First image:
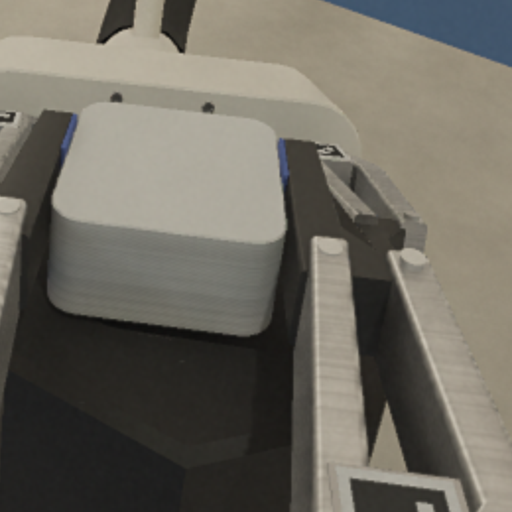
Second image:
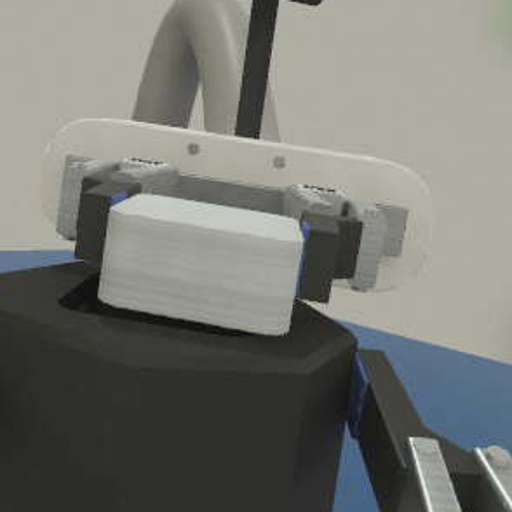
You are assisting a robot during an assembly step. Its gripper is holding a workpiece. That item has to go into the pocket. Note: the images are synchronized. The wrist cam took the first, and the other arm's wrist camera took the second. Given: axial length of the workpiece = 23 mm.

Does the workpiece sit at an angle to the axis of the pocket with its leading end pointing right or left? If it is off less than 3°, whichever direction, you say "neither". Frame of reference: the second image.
neither
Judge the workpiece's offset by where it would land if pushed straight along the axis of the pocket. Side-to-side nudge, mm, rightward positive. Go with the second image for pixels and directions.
-8.8 mm
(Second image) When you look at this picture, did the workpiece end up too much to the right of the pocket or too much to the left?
right
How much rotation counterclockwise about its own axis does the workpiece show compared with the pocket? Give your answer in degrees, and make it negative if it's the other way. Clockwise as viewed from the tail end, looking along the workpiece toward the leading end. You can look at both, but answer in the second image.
0
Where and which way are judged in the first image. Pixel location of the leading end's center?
(164, 248)
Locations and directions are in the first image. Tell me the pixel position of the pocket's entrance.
(201, 257)
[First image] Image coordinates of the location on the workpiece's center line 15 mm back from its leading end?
(170, 193)
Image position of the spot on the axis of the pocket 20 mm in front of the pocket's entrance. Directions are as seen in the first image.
(213, 184)
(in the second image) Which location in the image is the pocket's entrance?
(164, 300)
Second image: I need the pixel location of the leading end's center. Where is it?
(198, 298)
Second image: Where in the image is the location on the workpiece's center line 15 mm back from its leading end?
(206, 243)
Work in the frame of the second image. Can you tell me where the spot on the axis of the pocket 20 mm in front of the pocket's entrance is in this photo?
(174, 227)
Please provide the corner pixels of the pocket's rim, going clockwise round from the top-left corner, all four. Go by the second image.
(48, 306), (97, 270), (257, 295), (254, 341)
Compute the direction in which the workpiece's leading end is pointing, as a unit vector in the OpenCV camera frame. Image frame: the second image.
[-0.14, 0.98, 0.11]
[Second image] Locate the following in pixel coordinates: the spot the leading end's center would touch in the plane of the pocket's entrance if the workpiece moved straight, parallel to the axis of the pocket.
(197, 305)
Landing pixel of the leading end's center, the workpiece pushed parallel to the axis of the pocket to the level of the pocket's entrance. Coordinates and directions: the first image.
(163, 255)
